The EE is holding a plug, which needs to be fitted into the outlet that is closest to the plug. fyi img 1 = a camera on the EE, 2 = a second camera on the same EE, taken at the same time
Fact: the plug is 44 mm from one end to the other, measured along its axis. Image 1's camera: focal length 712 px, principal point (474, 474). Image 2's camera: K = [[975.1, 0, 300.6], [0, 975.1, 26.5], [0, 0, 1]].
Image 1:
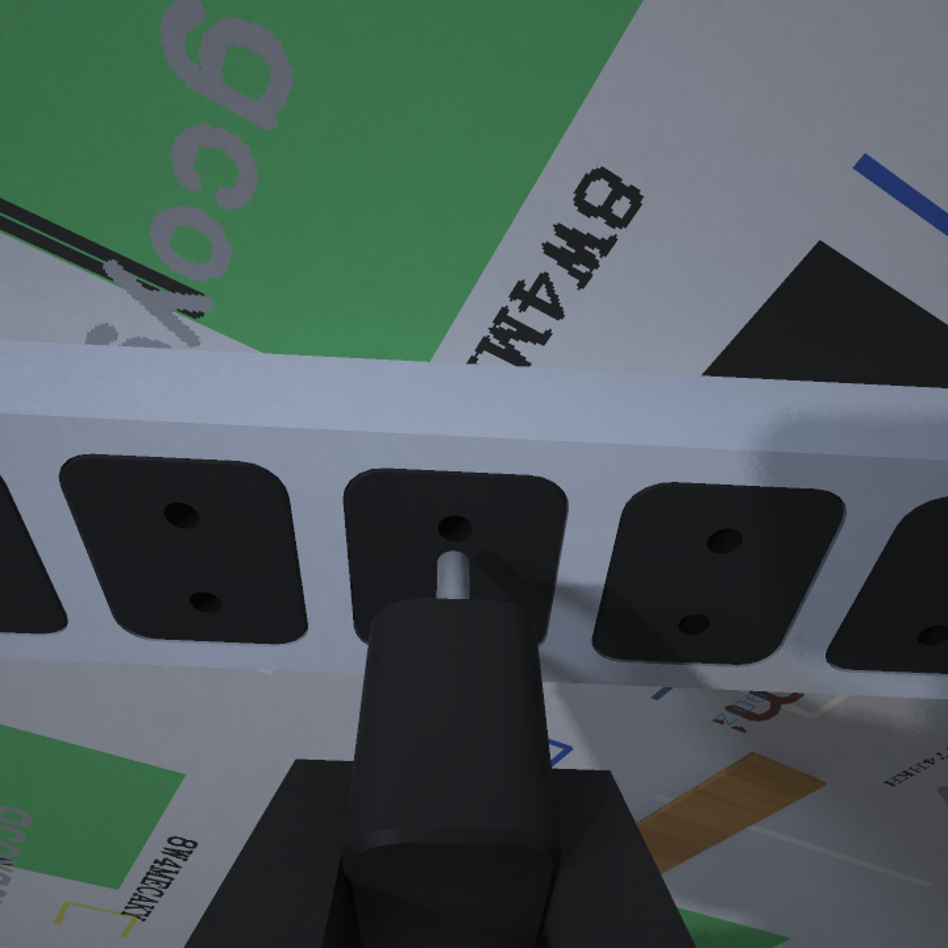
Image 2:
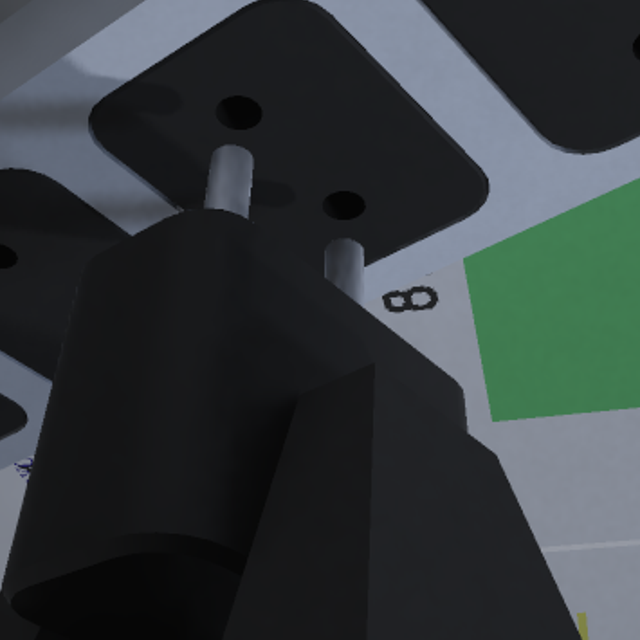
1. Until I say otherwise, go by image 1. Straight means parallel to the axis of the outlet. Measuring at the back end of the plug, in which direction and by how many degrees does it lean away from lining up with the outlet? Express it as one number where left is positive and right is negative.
-2°

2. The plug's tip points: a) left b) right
a
